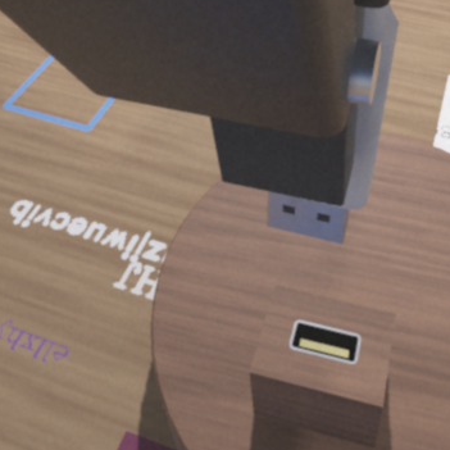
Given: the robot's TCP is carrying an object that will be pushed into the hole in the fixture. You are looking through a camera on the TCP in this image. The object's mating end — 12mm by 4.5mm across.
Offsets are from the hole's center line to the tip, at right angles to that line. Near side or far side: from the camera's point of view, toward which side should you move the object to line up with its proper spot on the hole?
Far side
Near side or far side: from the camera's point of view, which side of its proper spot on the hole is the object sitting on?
Near side
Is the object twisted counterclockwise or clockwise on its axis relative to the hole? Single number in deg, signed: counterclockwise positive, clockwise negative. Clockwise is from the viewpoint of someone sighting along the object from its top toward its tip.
0
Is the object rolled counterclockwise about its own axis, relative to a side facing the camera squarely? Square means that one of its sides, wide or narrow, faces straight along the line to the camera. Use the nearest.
no
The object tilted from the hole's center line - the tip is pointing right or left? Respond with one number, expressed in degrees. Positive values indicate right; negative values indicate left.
-2
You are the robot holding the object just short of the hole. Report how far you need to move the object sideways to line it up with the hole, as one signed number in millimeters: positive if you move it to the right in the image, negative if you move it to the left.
+4 mm
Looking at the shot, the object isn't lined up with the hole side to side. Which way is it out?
Left
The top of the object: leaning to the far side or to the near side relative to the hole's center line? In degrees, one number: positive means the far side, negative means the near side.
1
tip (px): [307, 223]
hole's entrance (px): [325, 341]
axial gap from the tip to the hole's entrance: 40 mm
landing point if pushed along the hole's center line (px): [305, 344]
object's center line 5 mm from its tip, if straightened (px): [308, 204]
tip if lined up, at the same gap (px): [332, 221]
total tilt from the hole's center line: 2°
